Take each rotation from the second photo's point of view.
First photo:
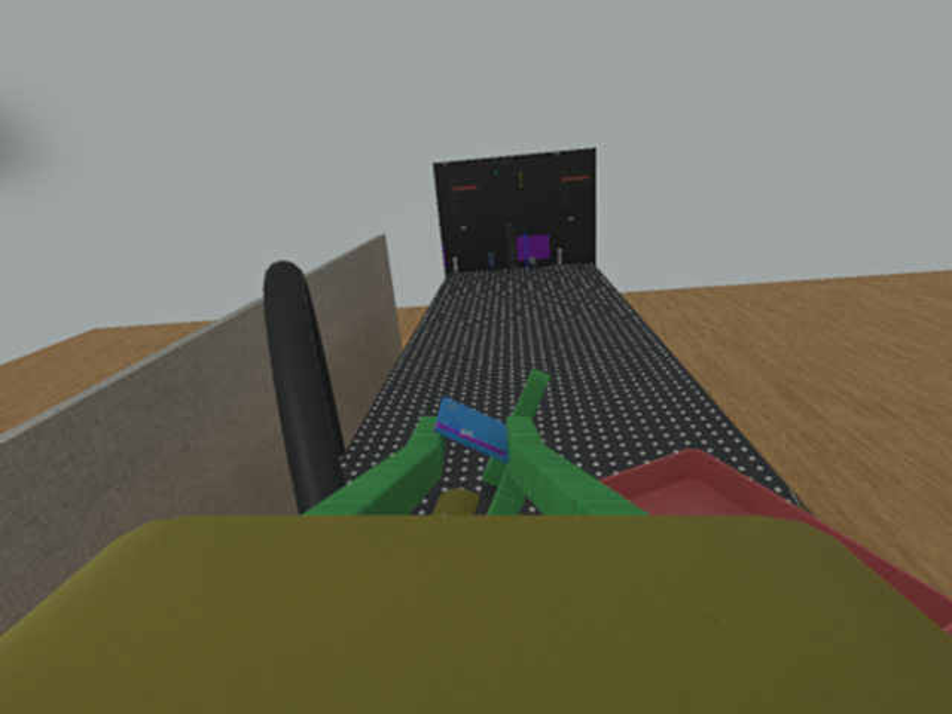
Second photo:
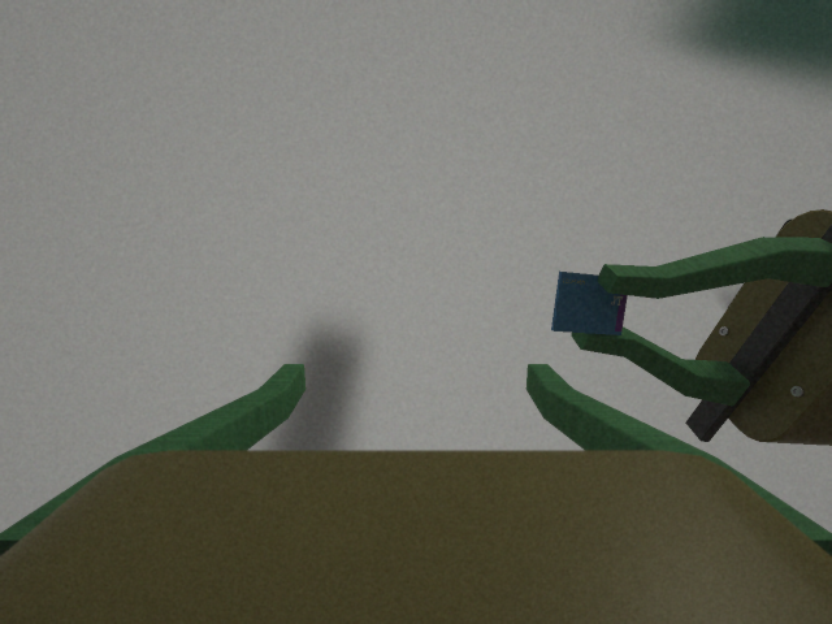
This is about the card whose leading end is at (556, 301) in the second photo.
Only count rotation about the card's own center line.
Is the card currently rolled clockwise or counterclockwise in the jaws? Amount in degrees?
25 deg counterclockwise
